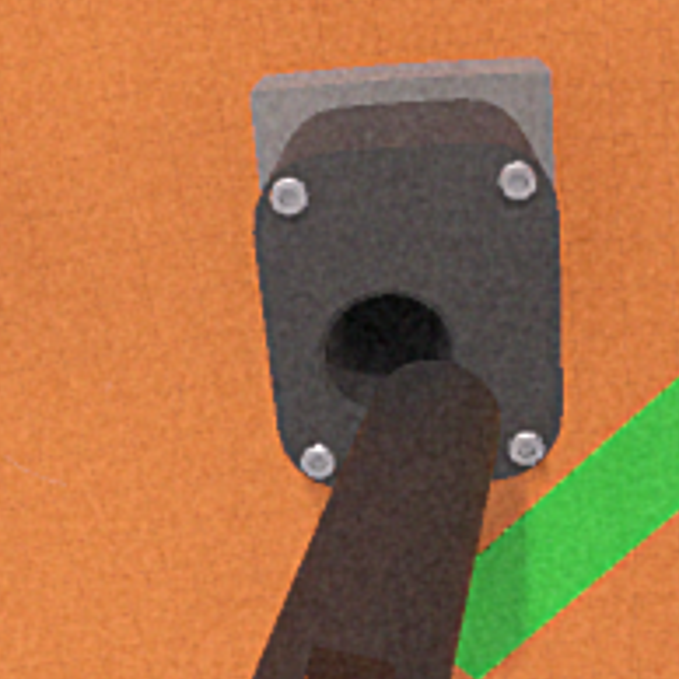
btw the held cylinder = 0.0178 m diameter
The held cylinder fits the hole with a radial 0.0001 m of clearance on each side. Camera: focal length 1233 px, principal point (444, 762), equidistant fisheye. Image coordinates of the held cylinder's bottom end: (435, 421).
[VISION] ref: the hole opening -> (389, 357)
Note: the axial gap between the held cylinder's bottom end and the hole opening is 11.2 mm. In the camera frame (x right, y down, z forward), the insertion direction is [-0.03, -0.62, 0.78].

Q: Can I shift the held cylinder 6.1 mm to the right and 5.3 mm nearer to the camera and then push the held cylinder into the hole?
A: Not yet. That move goes the wrong way. Swing the held cylinder's tail end 9 degrees to the right, pivoting on its tip. Move the held cylinder 6.1 mm to the left and 5.3 mm nearer to the camera. Then guide it straight in.
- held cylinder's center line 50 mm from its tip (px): (371, 623)
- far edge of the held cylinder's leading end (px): (435, 480)
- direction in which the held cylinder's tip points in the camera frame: [0.12, -0.63, 0.77]
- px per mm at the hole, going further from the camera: 6.6
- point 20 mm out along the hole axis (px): (387, 410)
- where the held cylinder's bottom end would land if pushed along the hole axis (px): (433, 391)
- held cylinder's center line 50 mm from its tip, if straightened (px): (446, 618)
